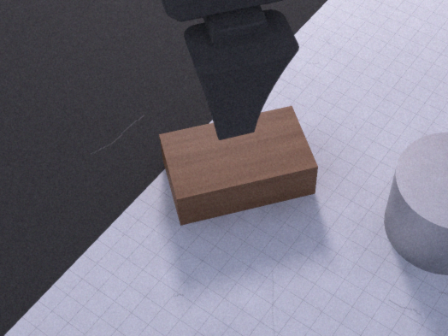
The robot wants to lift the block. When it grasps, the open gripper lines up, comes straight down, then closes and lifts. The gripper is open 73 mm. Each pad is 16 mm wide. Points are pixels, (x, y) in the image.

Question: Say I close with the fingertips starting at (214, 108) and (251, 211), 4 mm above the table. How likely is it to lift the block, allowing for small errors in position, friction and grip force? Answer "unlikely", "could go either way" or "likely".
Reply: likely
